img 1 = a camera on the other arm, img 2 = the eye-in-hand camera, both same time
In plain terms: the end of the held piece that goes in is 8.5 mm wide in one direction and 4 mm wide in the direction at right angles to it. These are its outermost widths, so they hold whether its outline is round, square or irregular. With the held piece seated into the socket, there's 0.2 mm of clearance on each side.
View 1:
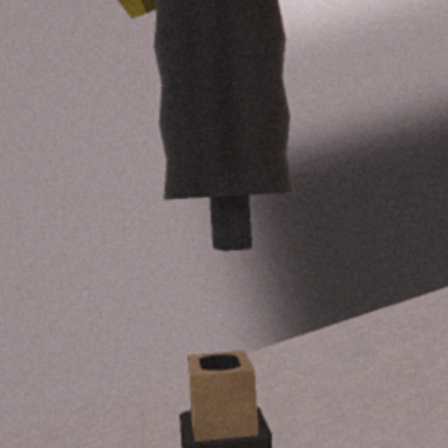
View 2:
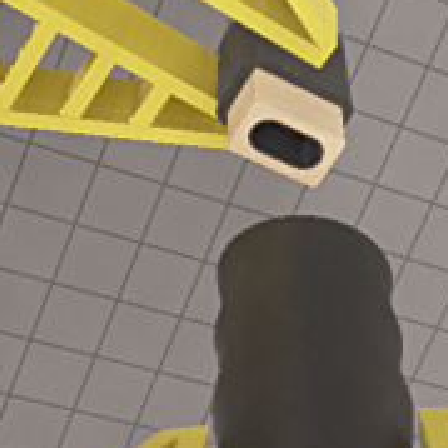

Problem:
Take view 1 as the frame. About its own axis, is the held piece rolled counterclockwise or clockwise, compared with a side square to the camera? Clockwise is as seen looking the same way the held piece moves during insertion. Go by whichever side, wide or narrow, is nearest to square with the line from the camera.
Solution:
counterclockwise
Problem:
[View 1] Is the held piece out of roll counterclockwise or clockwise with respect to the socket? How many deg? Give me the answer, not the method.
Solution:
counterclockwise, 7°
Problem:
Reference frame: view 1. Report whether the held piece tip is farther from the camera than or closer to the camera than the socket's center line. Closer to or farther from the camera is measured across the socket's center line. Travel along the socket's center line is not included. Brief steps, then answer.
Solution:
View 1: tip at [232, 248], socket at [219, 362]
View 2: tip at [303, 241], socket at [286, 144]
Let g be the gap along the axis, d the offset away from view 1's camera, and s the offset to the right in view 1
s ≈ 2.3 mm
In view 1 it looks 13.6 mm out along the axis: 0.98 g + 0.21 d = 13.6
In view 2 it looks 1.3 mm across the axis (right is positive): 0.81 d - 0.58 s = 1.3
Solving: g = 13.2 mm, d = 3.3 mm
So: farther
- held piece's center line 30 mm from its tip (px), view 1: [217, 1]
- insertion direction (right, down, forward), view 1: [0.06, 1.00, 0.05]
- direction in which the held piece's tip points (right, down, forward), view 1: [0.06, 1.00, 0.05]
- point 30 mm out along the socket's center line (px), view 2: [294, 319]
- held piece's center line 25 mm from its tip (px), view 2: [313, 415]
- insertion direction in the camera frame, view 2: [-0.09, -0.50, 0.86]
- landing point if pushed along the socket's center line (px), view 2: [298, 172]
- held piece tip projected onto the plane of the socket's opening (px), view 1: [238, 355]
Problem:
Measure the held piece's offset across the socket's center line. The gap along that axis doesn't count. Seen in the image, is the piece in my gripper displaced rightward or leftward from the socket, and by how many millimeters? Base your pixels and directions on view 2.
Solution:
Rightward, 1.2 mm
